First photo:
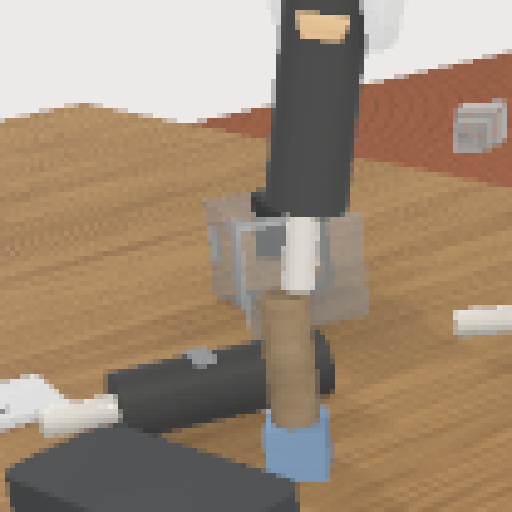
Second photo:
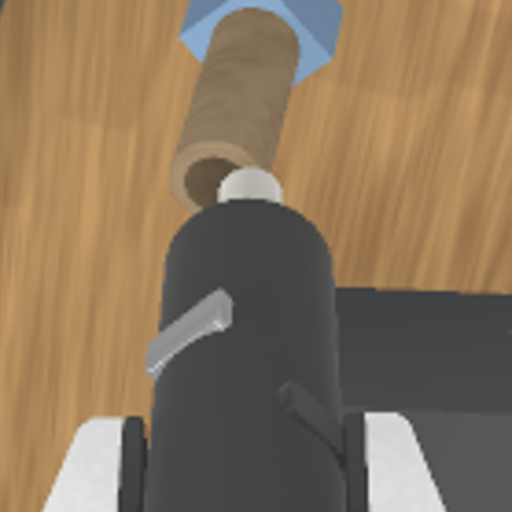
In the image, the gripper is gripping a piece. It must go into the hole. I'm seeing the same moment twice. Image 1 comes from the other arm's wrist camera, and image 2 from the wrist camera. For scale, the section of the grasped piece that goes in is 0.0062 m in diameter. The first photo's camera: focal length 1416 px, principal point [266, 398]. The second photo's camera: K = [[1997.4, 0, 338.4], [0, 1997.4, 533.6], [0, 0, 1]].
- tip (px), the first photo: [297, 288]
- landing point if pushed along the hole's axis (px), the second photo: [252, 186]
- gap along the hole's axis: 1 mm
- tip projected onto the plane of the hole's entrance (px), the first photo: [297, 295]
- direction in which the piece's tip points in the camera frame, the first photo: [-0.09, 0.92, 0.38]
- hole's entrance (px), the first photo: [283, 292]
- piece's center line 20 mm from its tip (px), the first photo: [307, 182]

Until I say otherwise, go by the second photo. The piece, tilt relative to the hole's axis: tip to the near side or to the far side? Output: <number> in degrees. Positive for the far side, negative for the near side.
+9

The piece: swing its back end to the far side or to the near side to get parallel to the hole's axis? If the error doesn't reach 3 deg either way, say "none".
far side
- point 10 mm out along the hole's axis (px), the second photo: [200, 245]
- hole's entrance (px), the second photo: [217, 185]
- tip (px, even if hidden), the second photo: [250, 193]

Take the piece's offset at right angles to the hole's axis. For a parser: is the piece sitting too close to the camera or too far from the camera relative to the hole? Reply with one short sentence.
It is too close to the camera.

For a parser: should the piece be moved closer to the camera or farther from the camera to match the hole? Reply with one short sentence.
It should be moved farther from the camera.

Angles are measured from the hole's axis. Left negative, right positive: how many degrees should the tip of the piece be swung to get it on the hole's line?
6°

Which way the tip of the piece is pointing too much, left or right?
It points too much to the left.
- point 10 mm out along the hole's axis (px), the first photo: [278, 241]
